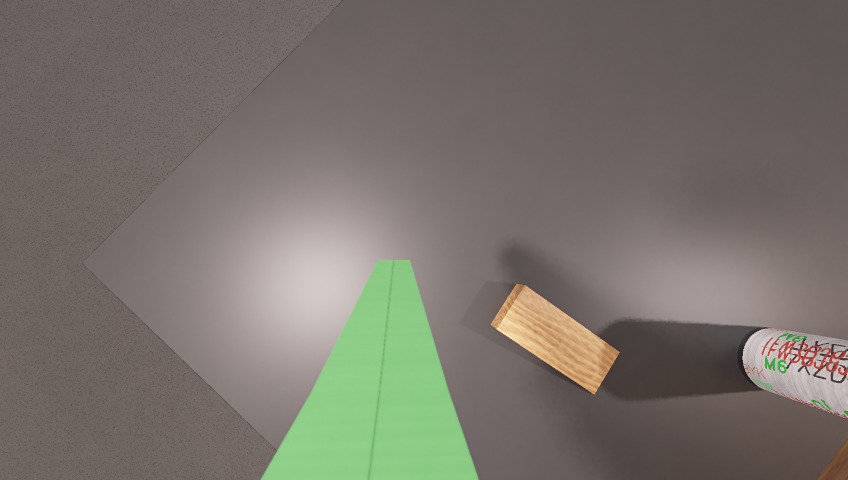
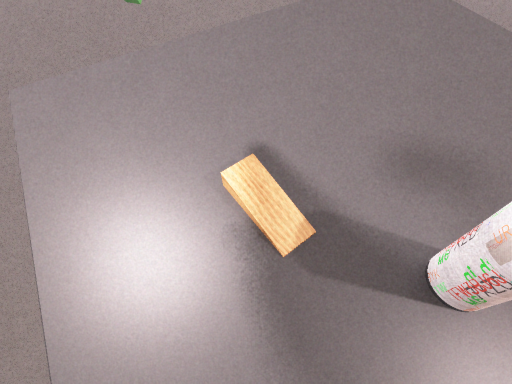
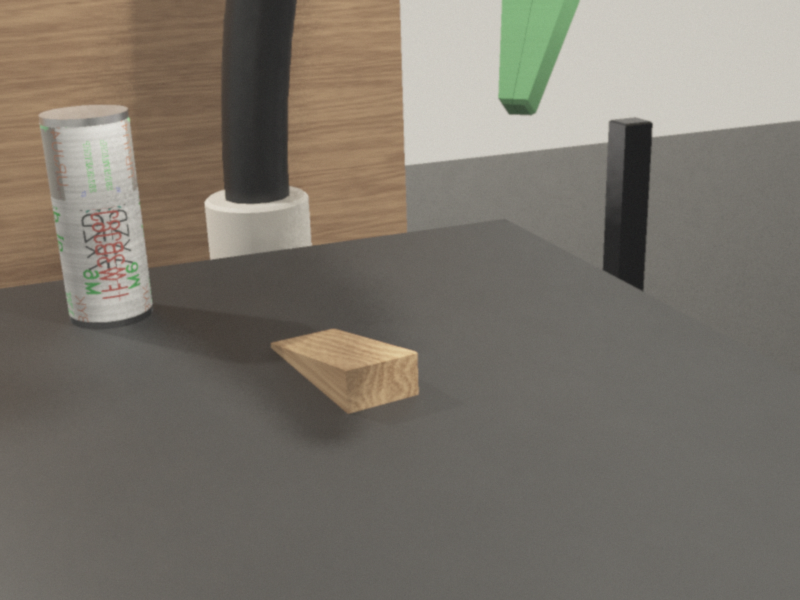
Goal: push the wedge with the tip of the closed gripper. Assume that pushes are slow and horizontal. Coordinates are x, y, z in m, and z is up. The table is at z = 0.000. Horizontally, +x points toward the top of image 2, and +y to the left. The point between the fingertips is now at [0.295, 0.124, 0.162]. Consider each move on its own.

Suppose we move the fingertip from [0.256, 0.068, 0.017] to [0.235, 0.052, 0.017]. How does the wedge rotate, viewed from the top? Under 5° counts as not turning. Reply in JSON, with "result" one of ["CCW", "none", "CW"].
{"result": "none"}

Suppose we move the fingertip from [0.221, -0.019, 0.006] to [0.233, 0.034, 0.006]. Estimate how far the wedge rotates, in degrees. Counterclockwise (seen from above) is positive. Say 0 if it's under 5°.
20

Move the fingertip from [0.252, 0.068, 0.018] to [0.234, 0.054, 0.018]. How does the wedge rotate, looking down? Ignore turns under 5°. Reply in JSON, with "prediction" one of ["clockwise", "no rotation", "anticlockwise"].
{"prediction": "no rotation"}
